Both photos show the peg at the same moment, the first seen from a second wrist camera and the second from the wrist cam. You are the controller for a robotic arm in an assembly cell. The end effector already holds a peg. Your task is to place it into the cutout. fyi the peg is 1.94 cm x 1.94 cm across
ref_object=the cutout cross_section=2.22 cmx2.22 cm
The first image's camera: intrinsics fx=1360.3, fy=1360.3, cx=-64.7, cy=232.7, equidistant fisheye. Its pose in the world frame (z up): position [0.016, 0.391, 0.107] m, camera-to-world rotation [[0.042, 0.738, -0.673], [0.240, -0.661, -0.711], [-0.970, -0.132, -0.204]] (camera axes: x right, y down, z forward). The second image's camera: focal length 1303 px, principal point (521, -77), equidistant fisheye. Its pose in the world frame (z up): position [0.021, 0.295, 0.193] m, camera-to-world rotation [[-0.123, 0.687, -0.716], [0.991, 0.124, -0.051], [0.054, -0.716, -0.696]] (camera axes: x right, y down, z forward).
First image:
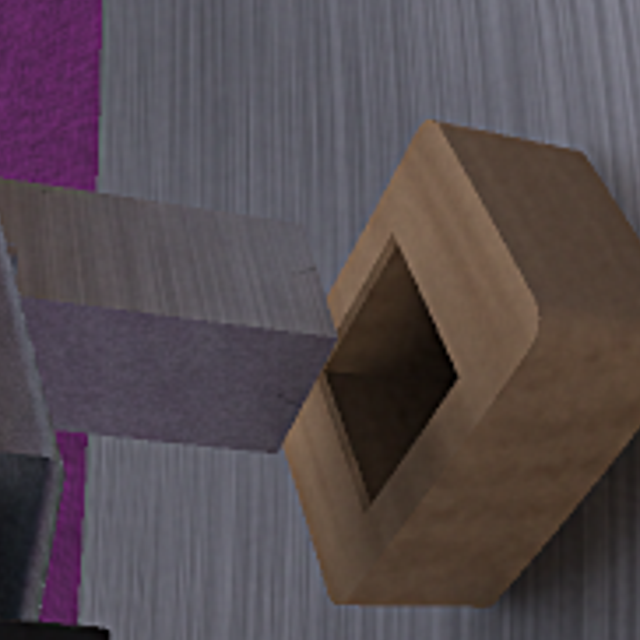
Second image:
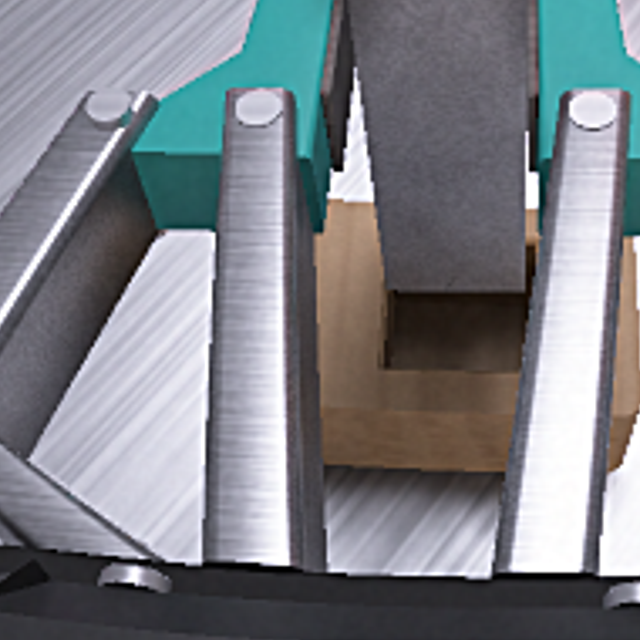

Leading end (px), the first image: (290, 338)
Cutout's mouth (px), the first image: (380, 373)
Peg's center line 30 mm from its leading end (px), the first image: (45, 306)
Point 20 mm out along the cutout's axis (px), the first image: (229, 356)
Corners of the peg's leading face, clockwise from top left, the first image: (302, 223), (338, 337), (277, 453), (250, 338)
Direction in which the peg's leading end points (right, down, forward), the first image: [0.98, 0.14, 0.12]
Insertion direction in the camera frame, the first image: [0.97, 0.13, 0.20]
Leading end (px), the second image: (458, 235)
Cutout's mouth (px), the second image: (461, 301)
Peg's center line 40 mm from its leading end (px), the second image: (446, 41)
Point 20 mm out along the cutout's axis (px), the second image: (464, 230)
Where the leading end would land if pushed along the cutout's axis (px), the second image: (457, 271)
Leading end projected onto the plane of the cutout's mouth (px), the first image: (364, 347)
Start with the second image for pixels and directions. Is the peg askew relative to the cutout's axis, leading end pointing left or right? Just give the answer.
Right
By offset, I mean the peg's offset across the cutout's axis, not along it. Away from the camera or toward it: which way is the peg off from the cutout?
away
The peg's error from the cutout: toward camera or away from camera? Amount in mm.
Away from camera, 5 mm.
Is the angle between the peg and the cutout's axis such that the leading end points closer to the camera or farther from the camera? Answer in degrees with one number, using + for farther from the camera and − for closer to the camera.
-4.1
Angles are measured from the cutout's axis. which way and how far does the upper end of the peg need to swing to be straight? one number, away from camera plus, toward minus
-4.1°
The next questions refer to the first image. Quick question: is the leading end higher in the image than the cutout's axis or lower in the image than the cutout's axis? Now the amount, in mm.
Higher, 3 mm
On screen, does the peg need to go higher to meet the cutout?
No
